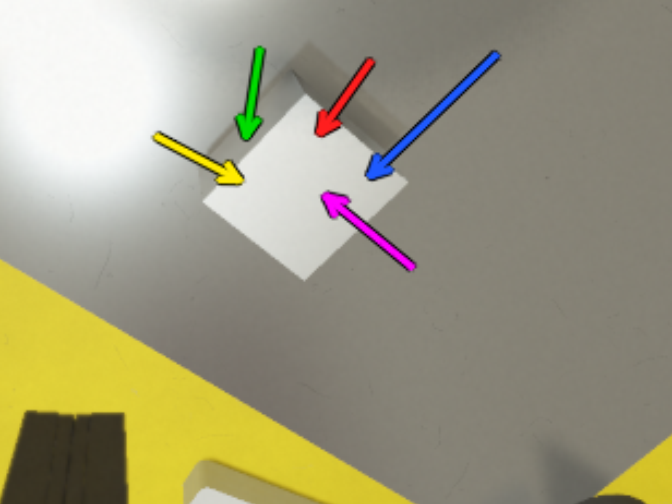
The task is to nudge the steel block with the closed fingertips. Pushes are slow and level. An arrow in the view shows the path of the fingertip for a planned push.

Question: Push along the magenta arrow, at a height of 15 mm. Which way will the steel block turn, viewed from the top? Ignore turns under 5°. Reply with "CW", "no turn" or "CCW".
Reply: no turn
